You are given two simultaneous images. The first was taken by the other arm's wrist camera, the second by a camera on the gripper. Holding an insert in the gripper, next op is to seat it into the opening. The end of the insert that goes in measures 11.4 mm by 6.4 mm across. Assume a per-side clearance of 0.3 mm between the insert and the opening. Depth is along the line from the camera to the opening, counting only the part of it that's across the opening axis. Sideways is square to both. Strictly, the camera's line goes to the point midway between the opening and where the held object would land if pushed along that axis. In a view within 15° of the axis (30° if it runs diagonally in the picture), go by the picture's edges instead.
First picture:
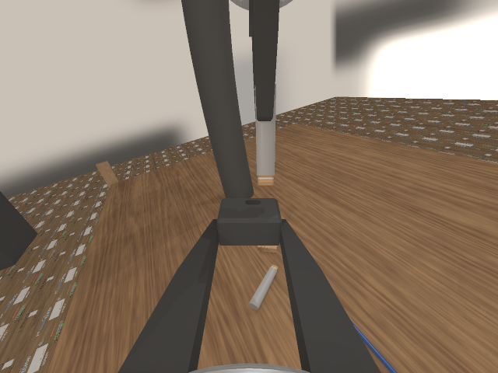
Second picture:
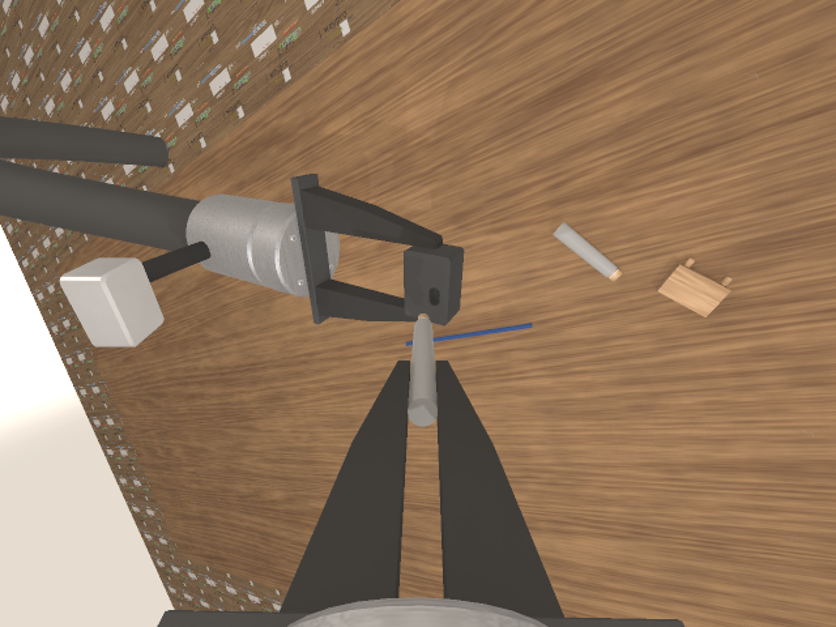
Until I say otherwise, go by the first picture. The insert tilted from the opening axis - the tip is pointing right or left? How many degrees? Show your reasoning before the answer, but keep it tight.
Tip at [265, 185]
30 mm back along its center line: [265, 144]
If it were straight, that would be at [267, 146]
The difference has a component of 1.2 px left
At about 1.42 px/mm, that's 1.2 / 1.42 = 0.8 mm
Its rear end leans asin(0.8 / 30) = 2° that way, so its tip points right
=> right, 2 degrees

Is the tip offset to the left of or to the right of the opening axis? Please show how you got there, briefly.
Tip at [265, 185], opening at [253, 202]
Gap along the axis ≈ 14.7 mm
Pushed straight in, it lands at [265, 201]
Its miss has a component of 12.0 px right
Scale that way ≈ 1.29 px/mm
Offset = 12.0 / 1.29 = 9.3 mm
=> right

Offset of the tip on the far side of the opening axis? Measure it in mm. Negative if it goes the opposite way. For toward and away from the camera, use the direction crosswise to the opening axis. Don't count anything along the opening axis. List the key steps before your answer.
The first picture: tip at [265, 185], opening at [253, 202]
The second picture: tip at [423, 321], opening at [434, 297]
Let g be the gap along the axis, d the offset away from the first picture's camera, and s the offset to the right in the first picture
s ≈ 9.3 mm
In the first picture it looks 12.6 mm out along the axis: 0.84 g + 0.54 d - 0.02 s = 12.6
In the second picture it looks 14.3 mm out along the axis: 0.59 g - 0.48 d + 0.65 s = 14.3
Solving: g = 14.7 mm, d = 0.8 mm
=> 0.8

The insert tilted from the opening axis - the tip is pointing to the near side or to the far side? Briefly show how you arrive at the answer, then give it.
If it were straight, the insert would be seen about 62° from end-on
It's seen about 89° from end-on
Its rear end leans 89 - 62 = 27° to the far side, so its tip points to the near side
=> near side
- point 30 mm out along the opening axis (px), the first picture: [253, 166]
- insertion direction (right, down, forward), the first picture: [0.00, 0.88, 0.48]
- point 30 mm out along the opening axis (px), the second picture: [409, 319]
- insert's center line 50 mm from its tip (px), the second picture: [422, 376]
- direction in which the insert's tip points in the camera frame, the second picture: [0.02, -0.49, 0.87]
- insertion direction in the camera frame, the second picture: [0.47, -0.44, 0.77]
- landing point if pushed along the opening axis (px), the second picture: [434, 310]

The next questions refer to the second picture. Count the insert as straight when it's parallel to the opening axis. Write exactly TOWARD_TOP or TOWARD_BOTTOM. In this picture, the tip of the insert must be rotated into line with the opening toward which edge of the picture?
TOWARD_BOTTOM

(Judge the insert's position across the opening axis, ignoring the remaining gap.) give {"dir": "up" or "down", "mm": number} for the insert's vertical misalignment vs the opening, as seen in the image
{"dir": "down", "mm": 6.0}

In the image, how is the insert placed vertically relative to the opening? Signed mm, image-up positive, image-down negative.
-6.0 mm
